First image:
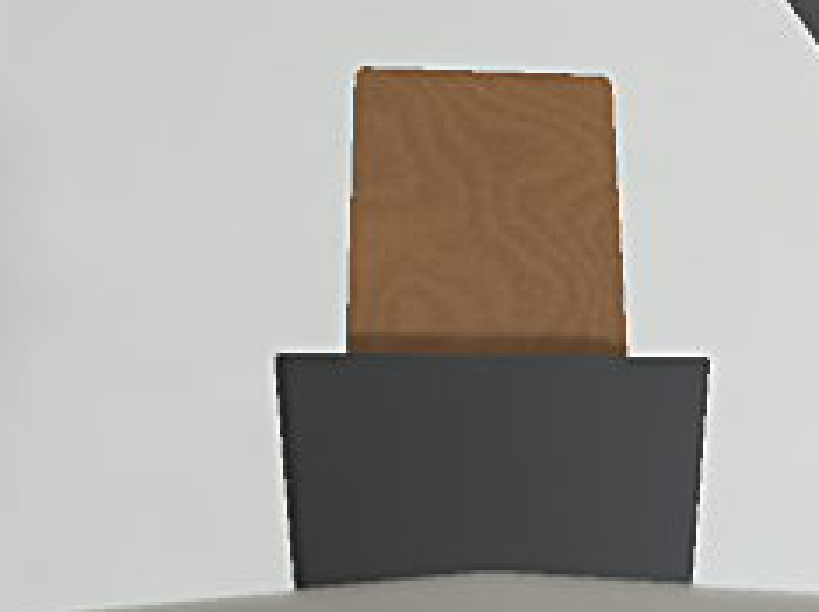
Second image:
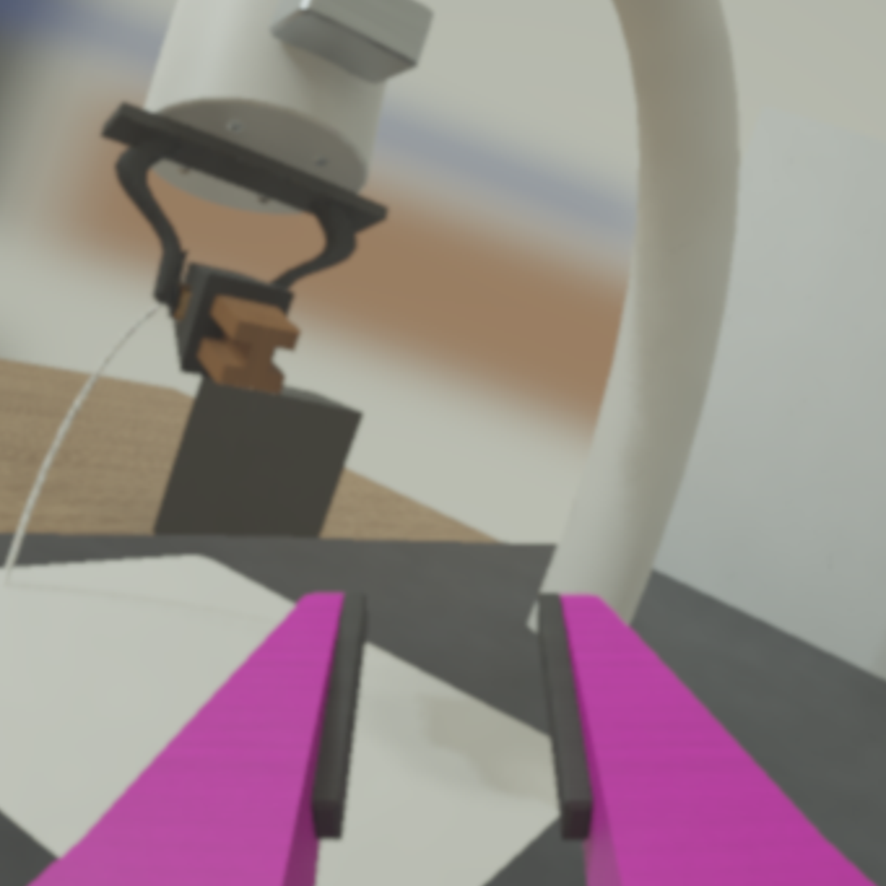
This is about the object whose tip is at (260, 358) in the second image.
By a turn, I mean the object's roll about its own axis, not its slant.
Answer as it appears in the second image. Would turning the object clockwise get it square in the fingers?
yes
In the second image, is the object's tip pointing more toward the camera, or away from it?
toward
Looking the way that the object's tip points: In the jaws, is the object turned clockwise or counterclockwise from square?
clockwise
